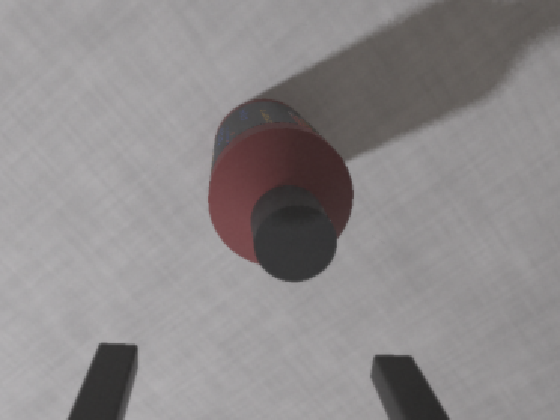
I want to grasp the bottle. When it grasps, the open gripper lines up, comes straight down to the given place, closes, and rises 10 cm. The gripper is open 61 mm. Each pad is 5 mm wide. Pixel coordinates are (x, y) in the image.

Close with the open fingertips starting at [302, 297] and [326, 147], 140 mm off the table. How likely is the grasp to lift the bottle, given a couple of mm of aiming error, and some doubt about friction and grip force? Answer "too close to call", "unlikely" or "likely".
too close to call
